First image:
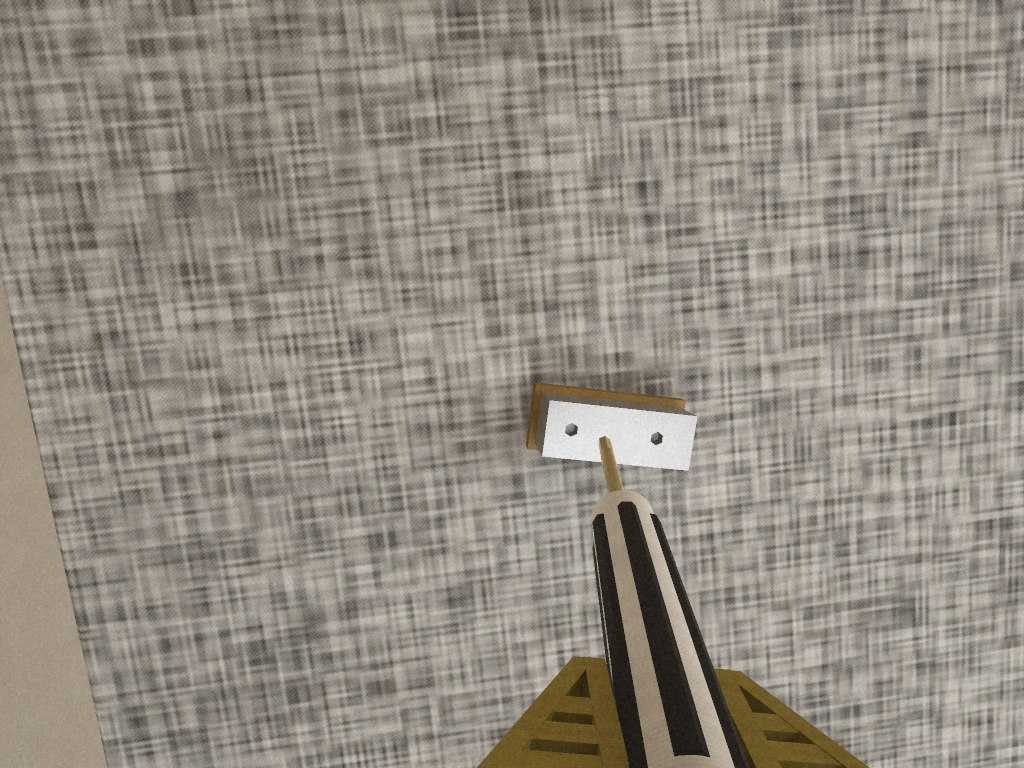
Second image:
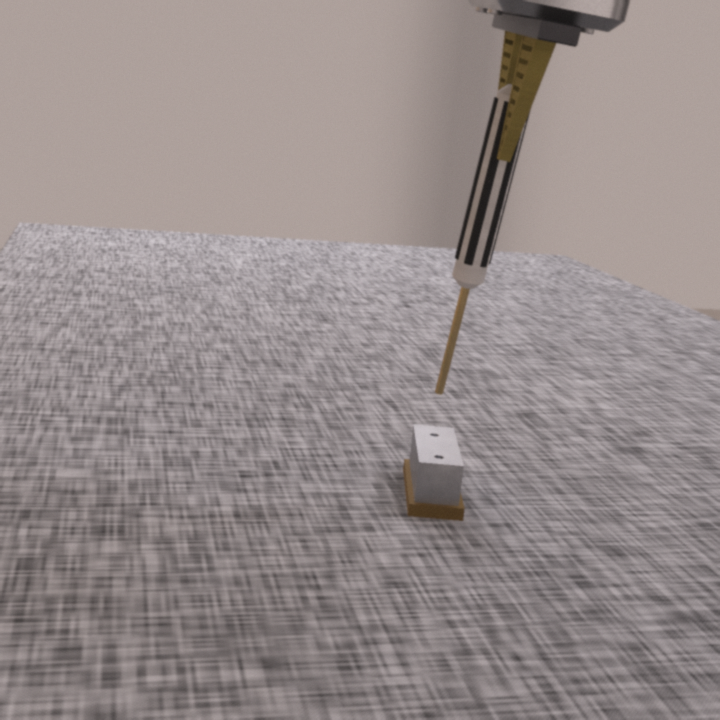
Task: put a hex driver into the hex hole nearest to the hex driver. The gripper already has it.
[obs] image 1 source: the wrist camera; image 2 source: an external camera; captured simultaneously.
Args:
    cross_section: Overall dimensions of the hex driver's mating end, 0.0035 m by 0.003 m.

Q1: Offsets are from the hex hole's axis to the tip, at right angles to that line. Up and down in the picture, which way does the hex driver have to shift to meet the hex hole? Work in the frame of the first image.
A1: Down

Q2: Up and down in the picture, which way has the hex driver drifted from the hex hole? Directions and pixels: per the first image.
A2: Up

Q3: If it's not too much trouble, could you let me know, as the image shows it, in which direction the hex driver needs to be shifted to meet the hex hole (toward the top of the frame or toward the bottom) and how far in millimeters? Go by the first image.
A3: Toward the bottom of the frame, 2.2 mm

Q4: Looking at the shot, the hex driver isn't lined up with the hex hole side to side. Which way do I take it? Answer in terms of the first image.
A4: Left

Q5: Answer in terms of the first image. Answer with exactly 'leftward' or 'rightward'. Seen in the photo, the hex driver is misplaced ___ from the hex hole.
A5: rightward

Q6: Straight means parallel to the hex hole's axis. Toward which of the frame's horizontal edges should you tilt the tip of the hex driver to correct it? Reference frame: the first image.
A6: Toward the bottom edge

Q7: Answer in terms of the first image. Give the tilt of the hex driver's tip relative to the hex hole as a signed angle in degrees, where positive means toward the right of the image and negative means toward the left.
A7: +9.1°
